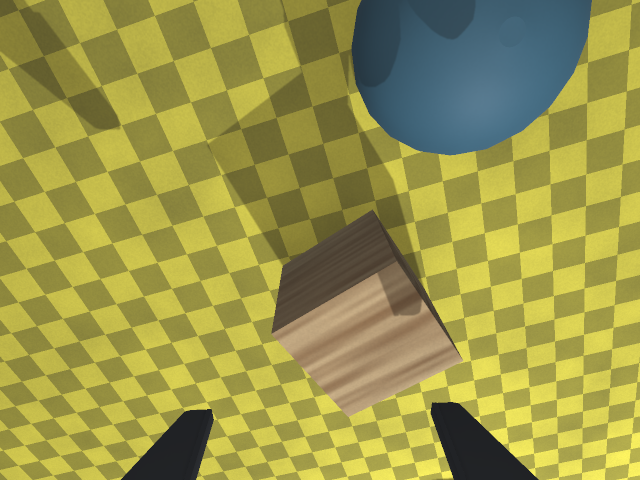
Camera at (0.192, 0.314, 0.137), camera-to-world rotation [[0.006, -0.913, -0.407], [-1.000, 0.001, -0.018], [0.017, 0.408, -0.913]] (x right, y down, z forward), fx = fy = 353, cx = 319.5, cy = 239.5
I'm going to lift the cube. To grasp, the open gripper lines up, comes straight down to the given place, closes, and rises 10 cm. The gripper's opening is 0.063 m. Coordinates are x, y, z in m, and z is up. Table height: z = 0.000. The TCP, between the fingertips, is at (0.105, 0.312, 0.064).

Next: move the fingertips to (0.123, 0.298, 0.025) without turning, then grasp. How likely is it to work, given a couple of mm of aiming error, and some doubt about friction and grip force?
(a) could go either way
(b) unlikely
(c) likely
a

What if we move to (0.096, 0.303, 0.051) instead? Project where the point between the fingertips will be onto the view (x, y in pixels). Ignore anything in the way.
(346, 396)

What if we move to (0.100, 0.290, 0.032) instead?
(376, 346)
